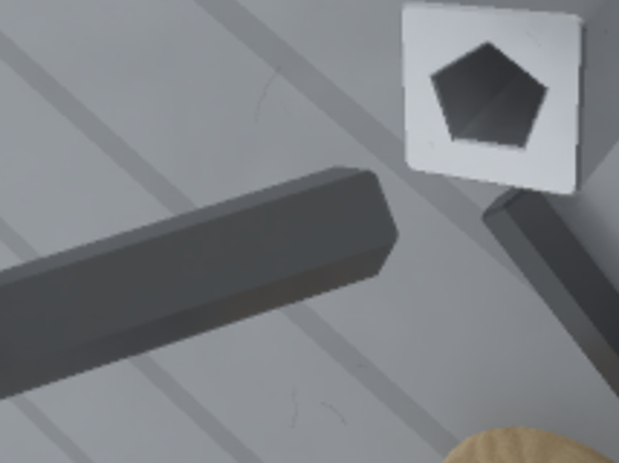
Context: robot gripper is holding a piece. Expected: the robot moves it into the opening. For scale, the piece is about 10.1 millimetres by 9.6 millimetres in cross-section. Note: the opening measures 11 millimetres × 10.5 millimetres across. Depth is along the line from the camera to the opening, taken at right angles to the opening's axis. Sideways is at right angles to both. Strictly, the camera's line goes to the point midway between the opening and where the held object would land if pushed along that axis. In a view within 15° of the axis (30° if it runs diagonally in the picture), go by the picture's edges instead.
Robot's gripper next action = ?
Swing the piece's tail end 25.2 degrees to the right and 23.5 degrees nearer to the camera, pivoting on its tip. Twist it 16.5 degrees anticlockwise, as seen from its tail end. Then slide it straight in.
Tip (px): (371, 214)
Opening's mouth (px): (487, 100)
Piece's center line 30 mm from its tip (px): (39, 320)
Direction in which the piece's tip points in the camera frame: [0.94, -0.29, 0.19]
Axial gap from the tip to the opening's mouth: 24.3 mm
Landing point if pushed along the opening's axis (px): (485, 99)
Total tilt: 34.0 degrees
